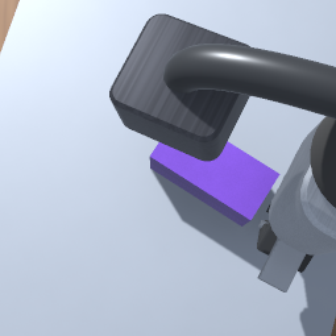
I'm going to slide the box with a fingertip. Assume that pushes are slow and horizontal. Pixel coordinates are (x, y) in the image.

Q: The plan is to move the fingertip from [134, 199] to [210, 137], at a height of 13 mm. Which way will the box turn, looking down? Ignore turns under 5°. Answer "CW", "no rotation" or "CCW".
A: CW

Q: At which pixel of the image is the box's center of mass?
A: [211, 171]

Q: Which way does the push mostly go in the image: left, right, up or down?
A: right
